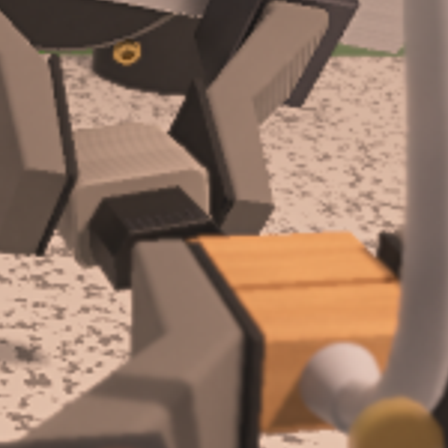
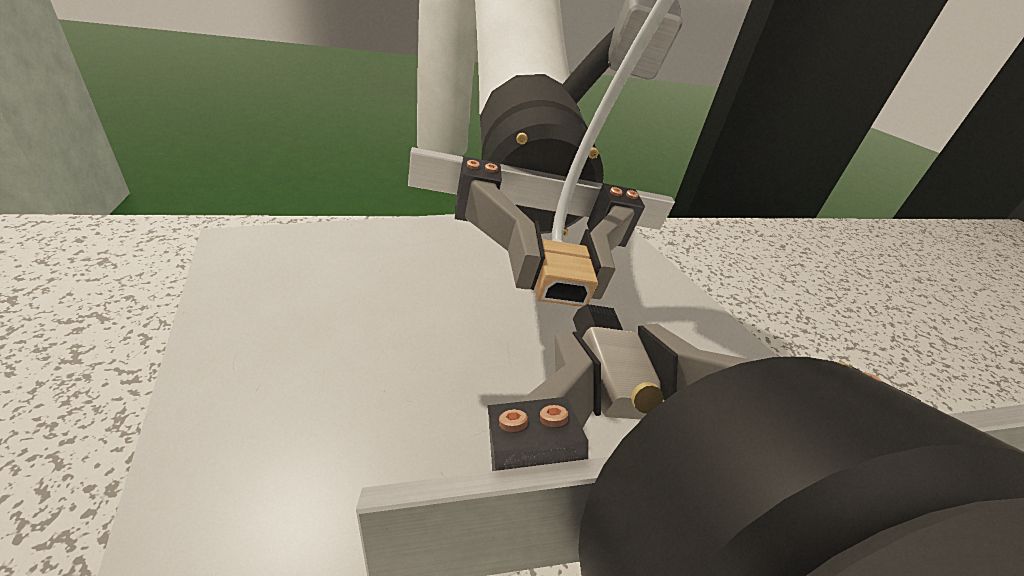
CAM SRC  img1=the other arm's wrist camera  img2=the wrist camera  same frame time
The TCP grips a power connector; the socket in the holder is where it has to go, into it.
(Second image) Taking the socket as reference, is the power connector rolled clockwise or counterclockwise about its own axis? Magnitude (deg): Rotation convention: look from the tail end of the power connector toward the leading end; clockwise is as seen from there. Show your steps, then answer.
Across its leading end, its midline runs from (576,310) to (614,316)
Matched to the socket, that would run from (576,311) to (614,314)
So it's rolled about 5° clockwise
=> clockwise, 5°

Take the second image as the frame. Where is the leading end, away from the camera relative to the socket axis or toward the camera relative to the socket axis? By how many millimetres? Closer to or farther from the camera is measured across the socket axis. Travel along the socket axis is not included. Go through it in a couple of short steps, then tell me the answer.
The second image: leading end at (595,313), socket at (567,292)
The first image: leading end at (172,254), socket at (266,285)
Let g be the gap along the axis, d the offset away from the second image's camera, and s the offset to the right in the second image
s ≈ 7.8 mm
In the second image it looks 9.3 mm out along the axis: 0.68 g + 0.73 d - 0.03 s = 9.3
In the first image it looks -6.8 mm across the axis (right is positive): -0.91 d - 0.4 s = -6.8
Solving: g = 9.7 mm, d = 4.0 mm
=> away, 4.0 mm

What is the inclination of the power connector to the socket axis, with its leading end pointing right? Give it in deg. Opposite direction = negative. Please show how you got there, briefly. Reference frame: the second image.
Leading end at (595,313)
30 mm back along its center line: (623,384)
If it were straight, that would be at (615,383)
The difference has a component of 7.2 px right
At about 3.4 px/mm, that's 7.2 / 3.4 = 2.1 mm
Its tail end leans asin(2.1 / 30) = 4° that way, so its leading end points left
=> -4

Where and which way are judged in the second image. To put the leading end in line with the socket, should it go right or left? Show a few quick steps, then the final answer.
Leading end at (595,313), socket at (567,292)
Gap along the axis ≈ 9.7 mm
Pushed straight in, it lands at (590,294)
Its miss has a component of 21.7 px right
Scale that way ≈ 2.77 px/mm
Offset = 21.7 / 2.77 = 7.8 mm
=> left

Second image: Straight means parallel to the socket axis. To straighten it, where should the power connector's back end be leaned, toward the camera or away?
It should be leaned toward the camera.

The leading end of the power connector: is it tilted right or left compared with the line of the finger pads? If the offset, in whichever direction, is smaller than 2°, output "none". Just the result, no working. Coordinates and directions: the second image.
none

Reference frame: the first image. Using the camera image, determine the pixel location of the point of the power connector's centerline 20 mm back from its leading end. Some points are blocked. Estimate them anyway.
(127,200)

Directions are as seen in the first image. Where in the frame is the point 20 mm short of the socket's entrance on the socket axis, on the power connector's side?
(220,225)

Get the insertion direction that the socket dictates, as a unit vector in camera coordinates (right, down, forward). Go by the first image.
[0.13, 0.29, -0.95]

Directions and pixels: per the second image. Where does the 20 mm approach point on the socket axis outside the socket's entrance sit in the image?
(576,332)

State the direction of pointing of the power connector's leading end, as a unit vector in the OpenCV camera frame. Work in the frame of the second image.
[-0.13, -0.66, 0.74]

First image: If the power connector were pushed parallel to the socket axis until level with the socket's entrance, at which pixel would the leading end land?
(192,285)

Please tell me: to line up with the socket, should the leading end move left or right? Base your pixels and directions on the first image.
right

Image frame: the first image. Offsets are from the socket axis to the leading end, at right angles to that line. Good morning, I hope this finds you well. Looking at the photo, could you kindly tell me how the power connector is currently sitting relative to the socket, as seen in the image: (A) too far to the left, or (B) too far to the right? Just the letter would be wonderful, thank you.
A
